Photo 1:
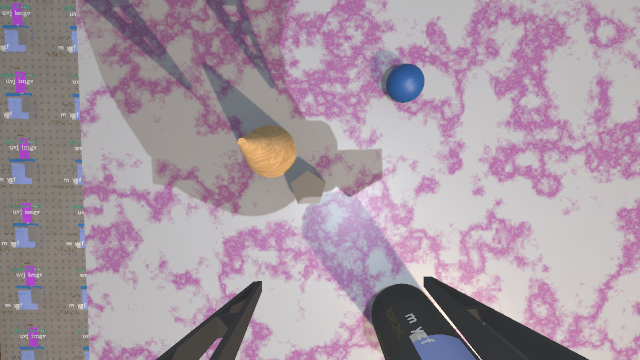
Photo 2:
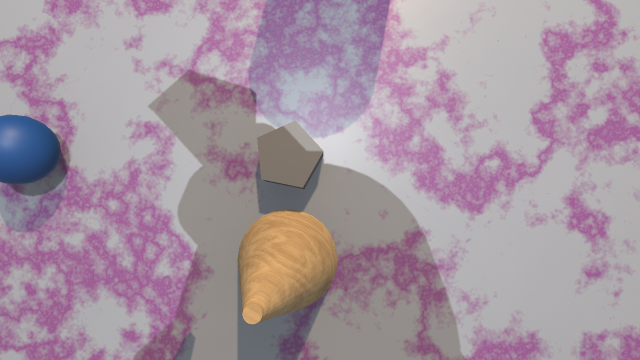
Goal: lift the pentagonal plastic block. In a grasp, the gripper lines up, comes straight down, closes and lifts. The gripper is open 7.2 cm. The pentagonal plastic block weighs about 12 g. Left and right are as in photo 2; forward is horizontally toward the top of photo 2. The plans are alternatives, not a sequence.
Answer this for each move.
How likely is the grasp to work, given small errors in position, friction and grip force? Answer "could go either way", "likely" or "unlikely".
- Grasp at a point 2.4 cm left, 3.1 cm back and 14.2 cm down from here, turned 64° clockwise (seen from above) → unlikely
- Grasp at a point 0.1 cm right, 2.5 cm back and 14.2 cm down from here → could go either way
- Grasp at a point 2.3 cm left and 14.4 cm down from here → unlikely
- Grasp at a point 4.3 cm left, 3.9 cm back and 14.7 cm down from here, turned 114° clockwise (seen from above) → unlikely
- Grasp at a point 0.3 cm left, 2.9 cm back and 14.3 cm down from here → likely
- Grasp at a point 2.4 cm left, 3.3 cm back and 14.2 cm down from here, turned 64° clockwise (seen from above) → unlikely
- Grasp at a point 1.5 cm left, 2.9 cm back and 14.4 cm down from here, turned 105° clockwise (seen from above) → likely
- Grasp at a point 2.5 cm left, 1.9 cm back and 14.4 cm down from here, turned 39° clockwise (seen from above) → unlikely
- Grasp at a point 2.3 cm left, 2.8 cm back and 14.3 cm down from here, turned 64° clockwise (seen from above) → unlikely
